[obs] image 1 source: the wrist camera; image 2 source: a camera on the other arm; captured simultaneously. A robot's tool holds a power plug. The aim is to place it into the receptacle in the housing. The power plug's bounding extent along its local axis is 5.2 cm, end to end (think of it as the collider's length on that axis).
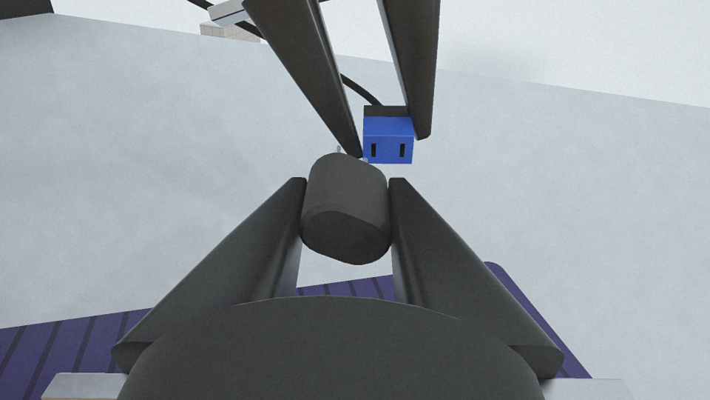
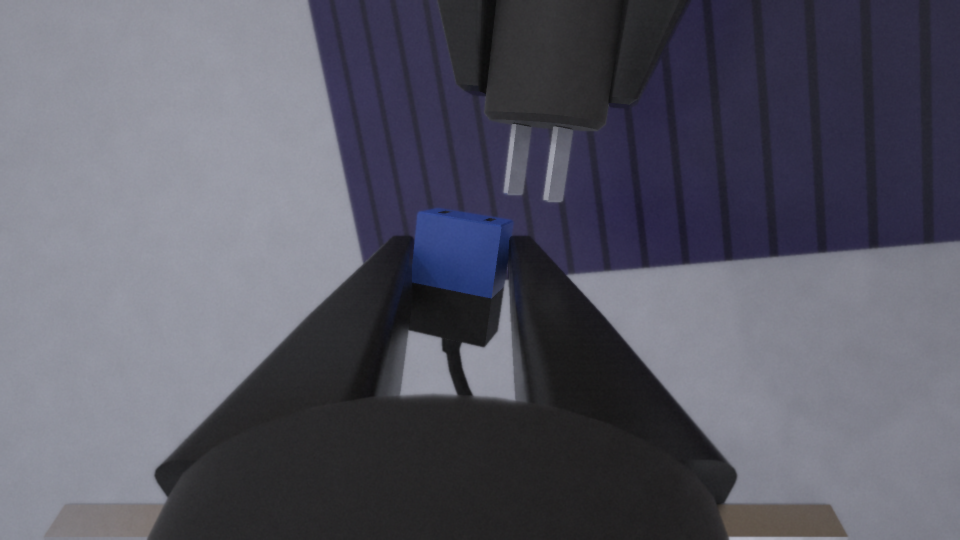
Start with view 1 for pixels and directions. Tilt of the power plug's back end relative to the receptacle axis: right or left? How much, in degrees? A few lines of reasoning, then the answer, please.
Tip at (349, 157)
50 mm back along its center line: (345, 235)
If it were straight, that would be at (343, 235)
The difference has a component of 2.6 px right
At about 3.07 px/mm, that's 2.6 / 3.07 = 0.8 mm
Its back end leans asin(0.8 / 50) = 1° that way, so its tip points left
Answer: Right, 1°
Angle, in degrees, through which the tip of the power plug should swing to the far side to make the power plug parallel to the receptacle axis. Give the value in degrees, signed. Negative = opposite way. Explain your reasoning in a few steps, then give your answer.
If it were straight, the power plug would be seen about 31° from end-on
It's seen about 31° from end-on
Its back end leans 31 - 31 = 0°
Answer: 0
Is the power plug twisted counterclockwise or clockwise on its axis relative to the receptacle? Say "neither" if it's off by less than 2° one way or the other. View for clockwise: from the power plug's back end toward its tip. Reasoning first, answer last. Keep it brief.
Across its tip, its midline runs from (334, 150) to (364, 163)
Matched to the receptacle, that would run from (333, 157) to (366, 157)
So it's rolled about 27° clockwise
Answer: Clockwise
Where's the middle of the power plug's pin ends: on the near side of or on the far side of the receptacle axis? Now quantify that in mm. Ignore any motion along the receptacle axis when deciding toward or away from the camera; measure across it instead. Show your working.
View 1: tip at (349, 157), receptacle at (387, 150)
View 2: tip at (532, 198), receptacle at (467, 215)
Let g be the gap along the axis, d the offset away from view 1's camera, and s the offset to the right in view 1
s ≈ -16.7 mm
In view 1 it looks 1.5 mm out along the axis: 0.49 g + 0.86 d + 0.08 s = 1.5
In view 2 it looks 6.5 mm out along the axis: 0.99 g + 0.12 d + 0.03 s = 6.5
Solving: g = 7.2 mm, d = -0.8 mm
Answer: Near side, 0.8 mm
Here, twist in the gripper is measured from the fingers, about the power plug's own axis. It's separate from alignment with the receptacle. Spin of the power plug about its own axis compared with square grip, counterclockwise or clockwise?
Clockwise
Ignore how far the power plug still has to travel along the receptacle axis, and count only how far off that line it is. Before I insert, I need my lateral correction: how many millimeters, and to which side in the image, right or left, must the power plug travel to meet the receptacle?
16.7 mm, right
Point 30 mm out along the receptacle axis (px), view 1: (390, 189)
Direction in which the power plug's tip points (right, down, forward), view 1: [0.02, -0.60, 0.80]
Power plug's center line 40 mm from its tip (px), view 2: (555, 29)
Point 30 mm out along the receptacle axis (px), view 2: (481, 98)
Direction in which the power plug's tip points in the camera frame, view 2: [-0.11, 0.97, 0.22]
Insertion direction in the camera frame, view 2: [-0.13, 0.97, 0.22]
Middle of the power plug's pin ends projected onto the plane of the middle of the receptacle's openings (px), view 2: (528, 226)
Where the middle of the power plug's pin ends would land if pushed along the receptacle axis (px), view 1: (350, 148)
